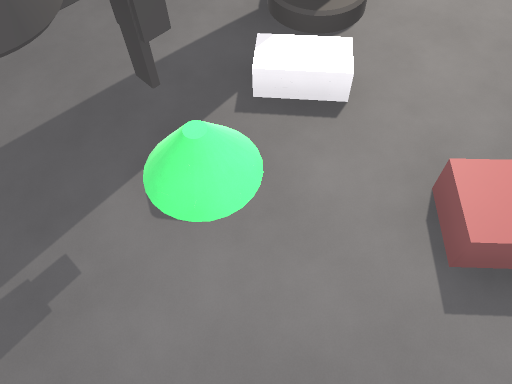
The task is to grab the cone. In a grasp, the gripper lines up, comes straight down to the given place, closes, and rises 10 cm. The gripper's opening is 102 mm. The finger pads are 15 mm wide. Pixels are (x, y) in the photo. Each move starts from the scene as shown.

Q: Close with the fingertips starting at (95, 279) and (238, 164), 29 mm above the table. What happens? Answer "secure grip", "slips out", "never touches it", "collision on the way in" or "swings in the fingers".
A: never touches it

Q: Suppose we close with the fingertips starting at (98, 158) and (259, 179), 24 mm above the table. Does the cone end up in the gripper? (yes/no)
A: no

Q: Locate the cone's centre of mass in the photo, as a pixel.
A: (200, 158)
